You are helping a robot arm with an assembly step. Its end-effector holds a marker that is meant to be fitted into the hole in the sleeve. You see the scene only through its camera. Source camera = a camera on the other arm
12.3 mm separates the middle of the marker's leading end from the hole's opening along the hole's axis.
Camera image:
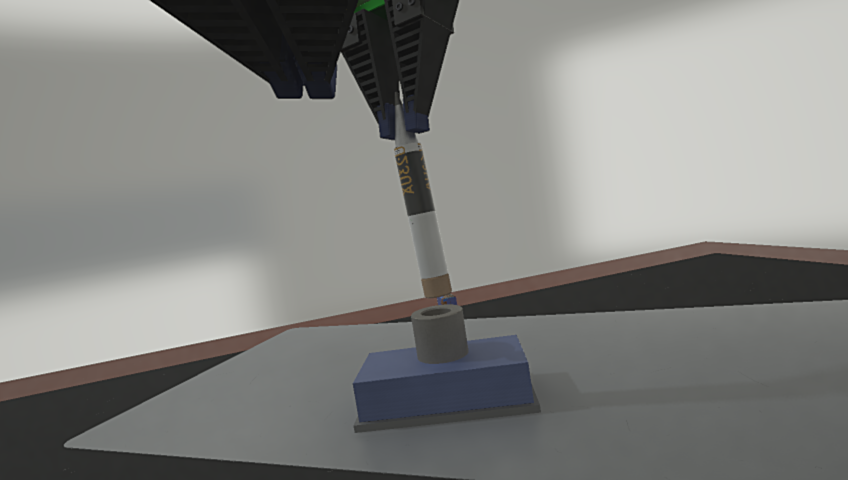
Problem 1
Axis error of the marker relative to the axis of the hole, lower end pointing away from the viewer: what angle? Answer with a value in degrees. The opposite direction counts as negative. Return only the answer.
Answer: -2

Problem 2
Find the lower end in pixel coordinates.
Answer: (438, 295)

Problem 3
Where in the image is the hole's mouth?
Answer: (436, 311)

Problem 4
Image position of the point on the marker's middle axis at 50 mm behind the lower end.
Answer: (421, 211)

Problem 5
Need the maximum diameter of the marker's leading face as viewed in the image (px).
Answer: 25 px

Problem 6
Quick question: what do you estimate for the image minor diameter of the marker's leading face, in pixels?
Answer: 4 px

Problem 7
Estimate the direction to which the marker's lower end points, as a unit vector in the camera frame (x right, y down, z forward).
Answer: [0.21, 0.98, 0.04]

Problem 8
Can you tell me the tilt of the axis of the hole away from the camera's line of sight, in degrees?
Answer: 76 degrees

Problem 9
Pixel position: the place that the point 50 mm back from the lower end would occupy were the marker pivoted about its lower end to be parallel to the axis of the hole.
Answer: (425, 210)

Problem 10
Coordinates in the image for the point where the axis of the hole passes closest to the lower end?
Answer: (433, 291)

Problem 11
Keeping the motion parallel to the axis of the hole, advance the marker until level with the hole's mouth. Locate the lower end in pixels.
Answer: (441, 315)
